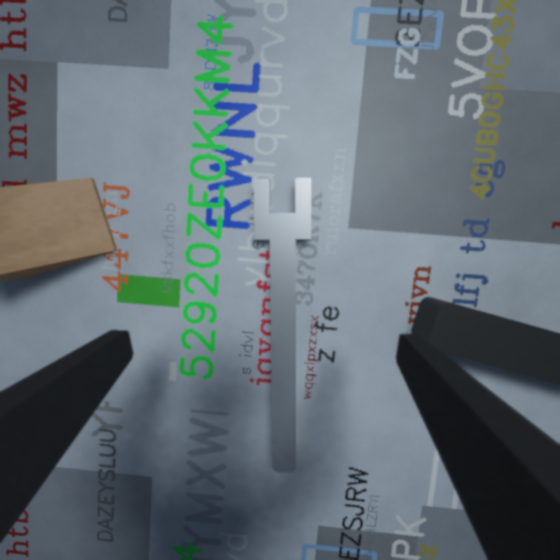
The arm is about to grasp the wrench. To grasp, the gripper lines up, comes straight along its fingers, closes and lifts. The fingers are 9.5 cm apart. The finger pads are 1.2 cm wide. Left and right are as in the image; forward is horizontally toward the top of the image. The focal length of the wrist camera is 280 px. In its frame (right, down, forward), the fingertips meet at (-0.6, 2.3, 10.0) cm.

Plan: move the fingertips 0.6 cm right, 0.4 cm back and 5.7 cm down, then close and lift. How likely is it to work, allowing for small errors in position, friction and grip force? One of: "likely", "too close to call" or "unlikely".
too close to call

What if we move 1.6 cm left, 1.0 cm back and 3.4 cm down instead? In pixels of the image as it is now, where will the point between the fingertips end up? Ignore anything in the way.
(235, 340)
